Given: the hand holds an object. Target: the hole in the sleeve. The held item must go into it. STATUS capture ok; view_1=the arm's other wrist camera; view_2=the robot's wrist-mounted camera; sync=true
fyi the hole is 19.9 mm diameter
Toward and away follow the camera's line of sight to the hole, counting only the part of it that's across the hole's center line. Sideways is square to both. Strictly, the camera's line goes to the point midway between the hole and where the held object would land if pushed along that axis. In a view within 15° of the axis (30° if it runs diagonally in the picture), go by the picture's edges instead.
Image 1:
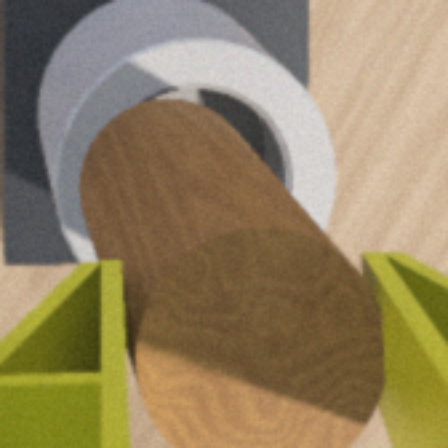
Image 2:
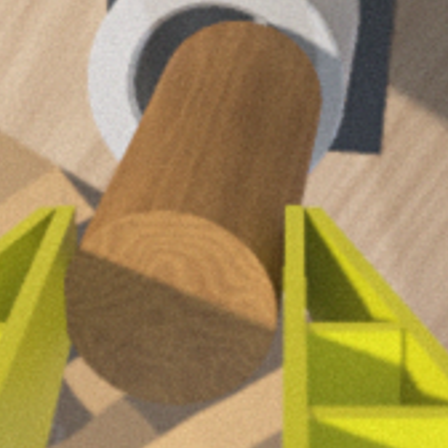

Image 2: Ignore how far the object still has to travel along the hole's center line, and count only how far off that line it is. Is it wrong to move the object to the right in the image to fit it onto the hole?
Yes
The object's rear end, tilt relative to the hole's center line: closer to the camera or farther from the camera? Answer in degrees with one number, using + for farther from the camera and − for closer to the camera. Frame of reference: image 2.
2
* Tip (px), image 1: [167, 187]
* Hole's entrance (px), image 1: [196, 181]
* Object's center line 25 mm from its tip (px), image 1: [203, 251]
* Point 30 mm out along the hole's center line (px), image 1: [245, 268]
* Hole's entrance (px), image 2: [215, 88]
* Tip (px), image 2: [241, 97]
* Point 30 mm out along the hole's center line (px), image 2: [176, 179]
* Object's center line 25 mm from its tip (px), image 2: [212, 182]
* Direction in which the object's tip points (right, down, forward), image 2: [0.09, -0.37, 0.92]
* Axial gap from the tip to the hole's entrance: 2.6 mm
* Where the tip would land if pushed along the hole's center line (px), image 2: [244, 90]
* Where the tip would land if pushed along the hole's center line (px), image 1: [164, 180]
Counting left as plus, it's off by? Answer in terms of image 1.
3.1 mm
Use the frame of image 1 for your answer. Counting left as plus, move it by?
-3.1 mm
